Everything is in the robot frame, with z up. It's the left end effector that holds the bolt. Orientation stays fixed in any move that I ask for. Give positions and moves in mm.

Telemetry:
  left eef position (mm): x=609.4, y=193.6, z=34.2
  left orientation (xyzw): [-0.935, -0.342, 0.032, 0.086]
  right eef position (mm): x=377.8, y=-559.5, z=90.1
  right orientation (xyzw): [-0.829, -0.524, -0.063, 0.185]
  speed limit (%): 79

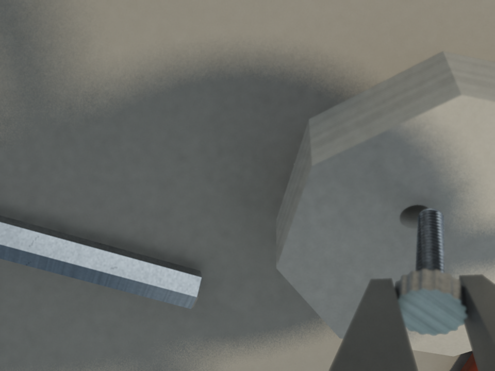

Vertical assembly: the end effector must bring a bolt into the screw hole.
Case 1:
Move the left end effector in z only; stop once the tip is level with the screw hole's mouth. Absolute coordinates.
x=609.4, y=193.6, z=32.4

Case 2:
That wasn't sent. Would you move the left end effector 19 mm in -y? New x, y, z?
x=609.4, y=174.6, z=34.2
